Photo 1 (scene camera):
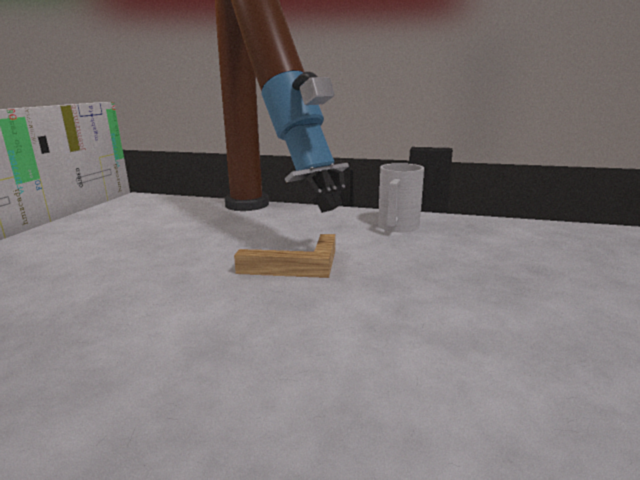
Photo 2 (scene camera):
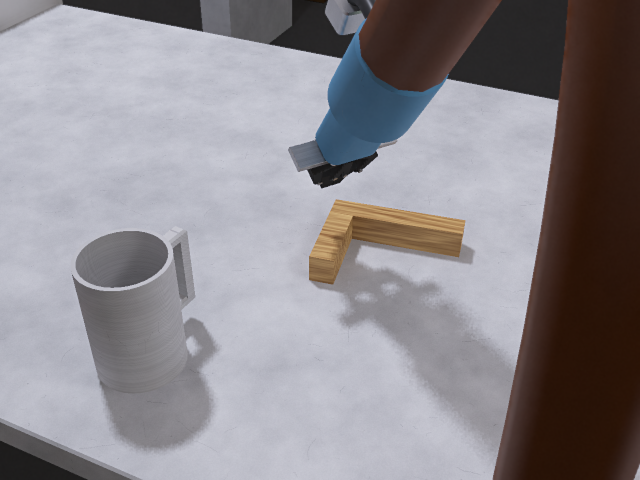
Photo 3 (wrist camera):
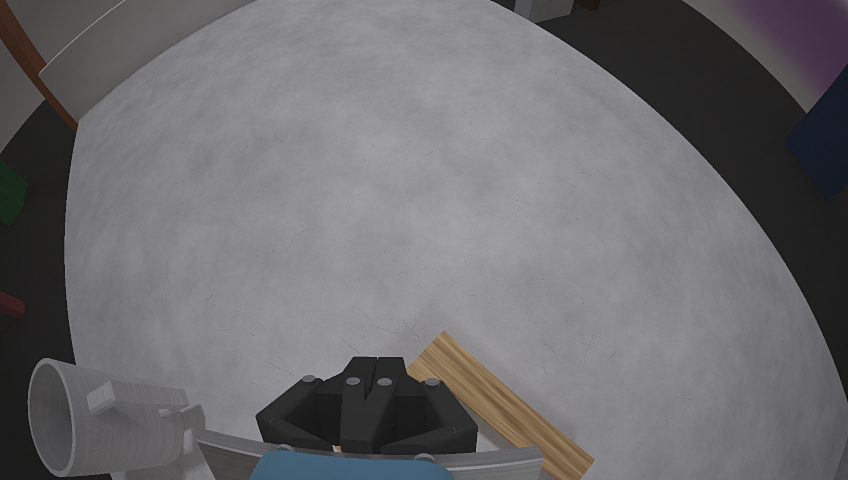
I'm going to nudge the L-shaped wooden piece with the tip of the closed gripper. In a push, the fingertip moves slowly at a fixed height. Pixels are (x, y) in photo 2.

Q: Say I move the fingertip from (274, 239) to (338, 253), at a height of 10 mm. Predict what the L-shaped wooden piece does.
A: It slides, and turns counterclockwise by about 30° (seen from above).
